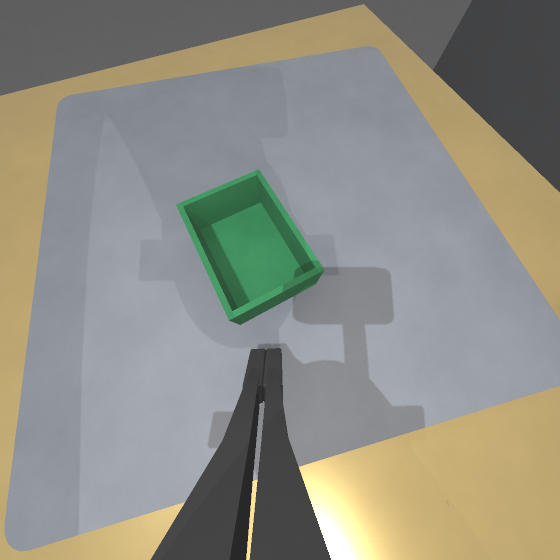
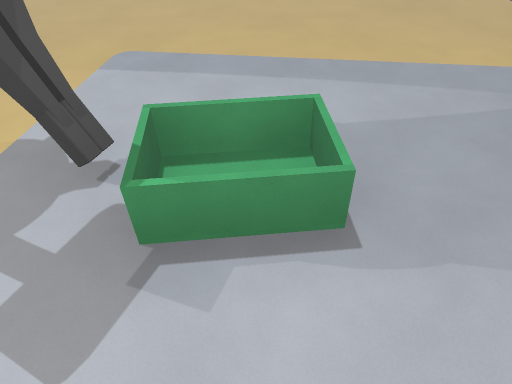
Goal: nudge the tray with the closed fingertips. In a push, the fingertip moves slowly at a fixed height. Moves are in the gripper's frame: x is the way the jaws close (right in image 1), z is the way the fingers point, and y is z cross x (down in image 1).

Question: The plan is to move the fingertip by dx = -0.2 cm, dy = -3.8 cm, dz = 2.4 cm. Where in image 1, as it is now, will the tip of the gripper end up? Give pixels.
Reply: (262, 289)

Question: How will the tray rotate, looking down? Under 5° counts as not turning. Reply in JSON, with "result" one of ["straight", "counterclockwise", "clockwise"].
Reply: {"result": "straight"}
